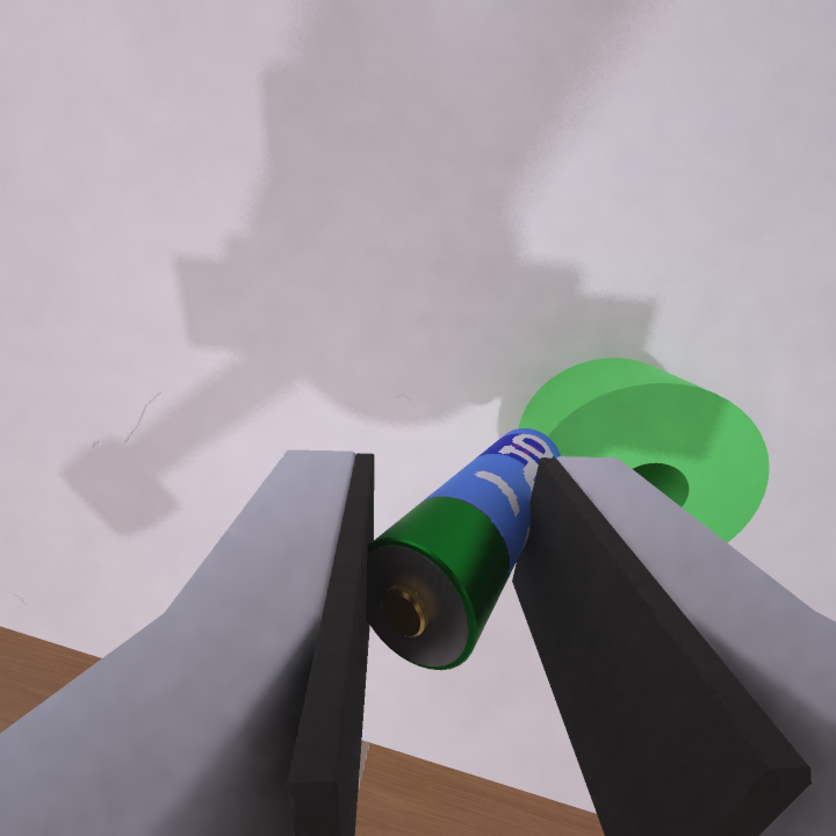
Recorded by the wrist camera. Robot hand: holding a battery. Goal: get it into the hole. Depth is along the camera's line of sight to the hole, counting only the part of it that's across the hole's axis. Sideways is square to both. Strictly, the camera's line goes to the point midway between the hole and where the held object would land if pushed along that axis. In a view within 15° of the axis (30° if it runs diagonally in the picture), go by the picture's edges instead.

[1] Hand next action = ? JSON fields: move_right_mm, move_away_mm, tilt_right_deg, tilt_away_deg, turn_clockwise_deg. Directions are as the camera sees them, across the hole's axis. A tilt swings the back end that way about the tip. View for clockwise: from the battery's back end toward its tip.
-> {"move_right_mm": 19.2, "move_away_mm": 26.8, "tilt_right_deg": 13, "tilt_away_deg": 17, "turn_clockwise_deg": 0}
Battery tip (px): [526, 459]
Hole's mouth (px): [650, 493]
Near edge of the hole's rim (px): [635, 467]
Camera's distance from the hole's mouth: 10.4 cm
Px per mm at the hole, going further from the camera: 3.7
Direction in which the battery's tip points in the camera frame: [0.51, -0.20, 0.84]
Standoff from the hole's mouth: 9.4 mm
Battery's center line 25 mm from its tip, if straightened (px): [547, 532]
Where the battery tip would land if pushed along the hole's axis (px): [521, 442]
